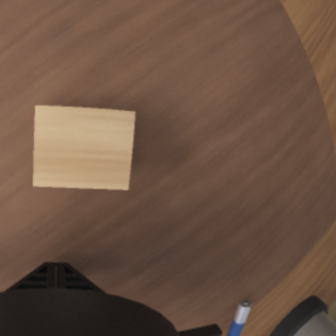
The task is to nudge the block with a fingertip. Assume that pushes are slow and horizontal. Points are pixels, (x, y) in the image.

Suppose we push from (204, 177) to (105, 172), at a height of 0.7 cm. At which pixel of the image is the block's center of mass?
(80, 144)

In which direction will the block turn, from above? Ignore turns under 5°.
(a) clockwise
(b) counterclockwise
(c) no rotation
a
